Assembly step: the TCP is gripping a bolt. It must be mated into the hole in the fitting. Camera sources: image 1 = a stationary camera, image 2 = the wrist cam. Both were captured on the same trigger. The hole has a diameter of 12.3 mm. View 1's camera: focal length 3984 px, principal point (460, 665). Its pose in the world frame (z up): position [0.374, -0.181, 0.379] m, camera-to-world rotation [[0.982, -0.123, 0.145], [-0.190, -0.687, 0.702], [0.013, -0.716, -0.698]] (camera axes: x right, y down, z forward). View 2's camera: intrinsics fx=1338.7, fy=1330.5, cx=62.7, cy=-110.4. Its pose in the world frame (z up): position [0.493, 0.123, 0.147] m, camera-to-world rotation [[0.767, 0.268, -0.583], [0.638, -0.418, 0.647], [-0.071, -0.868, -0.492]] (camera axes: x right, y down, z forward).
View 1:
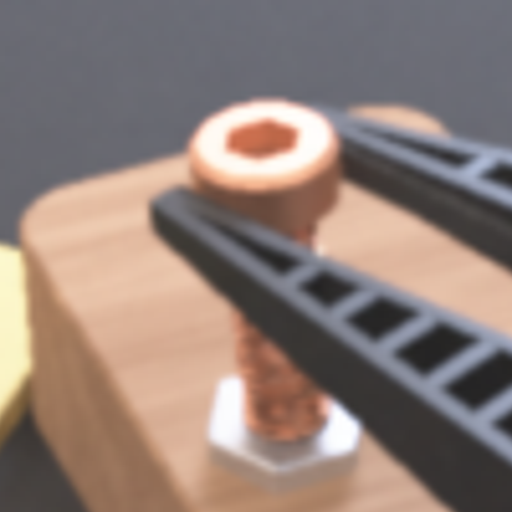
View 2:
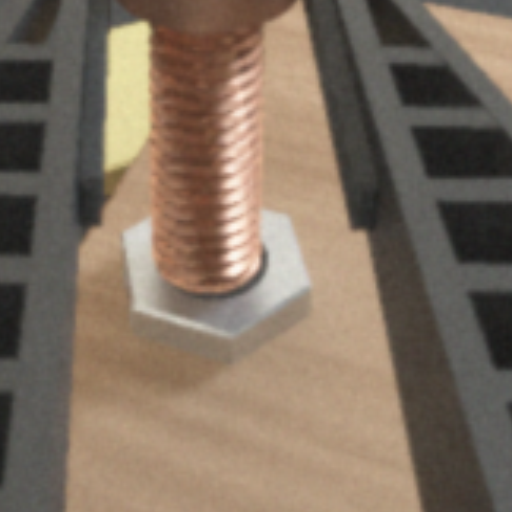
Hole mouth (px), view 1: (286, 413)
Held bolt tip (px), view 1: (286, 415)
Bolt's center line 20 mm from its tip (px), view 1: (275, 288)
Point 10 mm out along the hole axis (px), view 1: (285, 355)
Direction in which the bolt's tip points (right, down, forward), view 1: [0.04, 0.77, 0.64]
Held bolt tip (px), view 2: (205, 258)
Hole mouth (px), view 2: (212, 258)
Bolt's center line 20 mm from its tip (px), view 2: (205, 105)
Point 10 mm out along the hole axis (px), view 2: (211, 189)
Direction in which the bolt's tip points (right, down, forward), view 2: [0.04, 0.91, 0.41]
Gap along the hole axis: 0.7 mm
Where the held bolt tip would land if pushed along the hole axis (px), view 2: (205, 263)
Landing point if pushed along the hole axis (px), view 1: (286, 419)
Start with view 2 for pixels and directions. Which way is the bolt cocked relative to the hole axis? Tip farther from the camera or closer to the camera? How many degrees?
5.5° closer
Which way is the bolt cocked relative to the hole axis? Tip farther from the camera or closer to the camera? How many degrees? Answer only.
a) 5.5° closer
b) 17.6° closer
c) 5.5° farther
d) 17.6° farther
a
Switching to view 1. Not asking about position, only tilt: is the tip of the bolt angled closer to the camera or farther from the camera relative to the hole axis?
Closer
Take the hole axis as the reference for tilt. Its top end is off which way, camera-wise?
Away from the camera.
